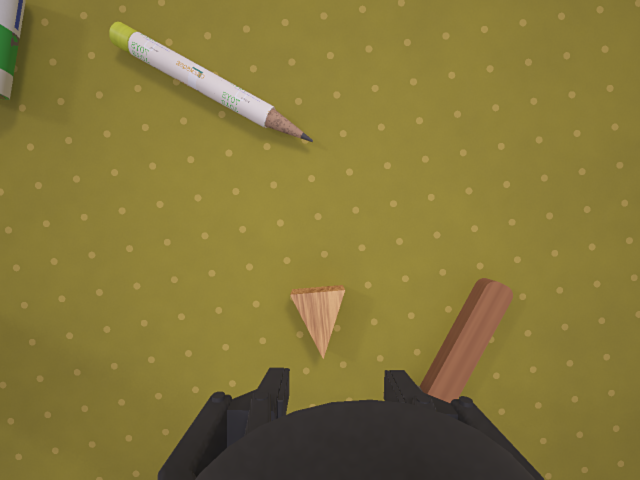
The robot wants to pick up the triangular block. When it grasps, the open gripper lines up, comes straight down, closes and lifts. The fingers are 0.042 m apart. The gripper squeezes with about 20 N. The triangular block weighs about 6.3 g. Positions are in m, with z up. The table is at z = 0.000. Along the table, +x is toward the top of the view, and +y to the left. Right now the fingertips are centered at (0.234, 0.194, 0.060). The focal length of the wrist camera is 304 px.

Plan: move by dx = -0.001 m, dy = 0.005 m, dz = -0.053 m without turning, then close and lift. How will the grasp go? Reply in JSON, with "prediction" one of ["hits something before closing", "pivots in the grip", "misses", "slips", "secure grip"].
{"prediction": "secure grip"}
